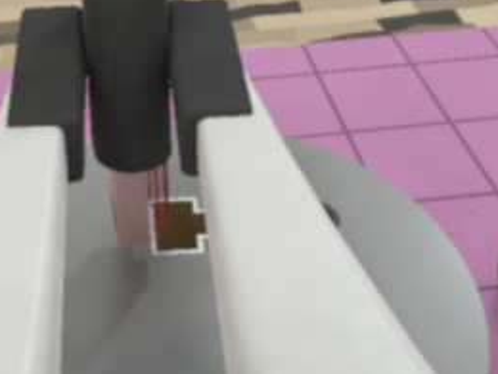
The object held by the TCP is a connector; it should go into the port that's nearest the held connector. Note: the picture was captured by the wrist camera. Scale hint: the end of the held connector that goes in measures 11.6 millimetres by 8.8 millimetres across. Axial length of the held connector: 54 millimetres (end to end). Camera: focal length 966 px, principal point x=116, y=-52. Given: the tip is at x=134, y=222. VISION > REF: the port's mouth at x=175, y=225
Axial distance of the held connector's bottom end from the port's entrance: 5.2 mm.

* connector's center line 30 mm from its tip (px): x=126, y=59
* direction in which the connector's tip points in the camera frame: [0.05, 0.94, 0.34]
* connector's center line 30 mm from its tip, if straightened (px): x=126, y=71
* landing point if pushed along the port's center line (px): x=135, y=246
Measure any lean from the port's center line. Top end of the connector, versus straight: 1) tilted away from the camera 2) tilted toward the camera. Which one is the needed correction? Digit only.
2
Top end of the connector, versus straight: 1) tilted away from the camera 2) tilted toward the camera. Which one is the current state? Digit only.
1
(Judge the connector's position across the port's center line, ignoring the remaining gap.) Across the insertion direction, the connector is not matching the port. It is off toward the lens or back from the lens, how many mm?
Toward the lens, 4.7 mm.
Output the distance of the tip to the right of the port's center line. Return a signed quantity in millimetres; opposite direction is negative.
-6.8
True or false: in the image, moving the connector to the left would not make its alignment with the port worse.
False
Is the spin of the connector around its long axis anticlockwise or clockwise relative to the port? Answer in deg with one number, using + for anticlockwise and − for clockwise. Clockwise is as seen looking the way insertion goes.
6
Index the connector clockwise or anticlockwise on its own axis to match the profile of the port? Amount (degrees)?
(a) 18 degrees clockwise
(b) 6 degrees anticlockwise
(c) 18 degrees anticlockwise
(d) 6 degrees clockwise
d
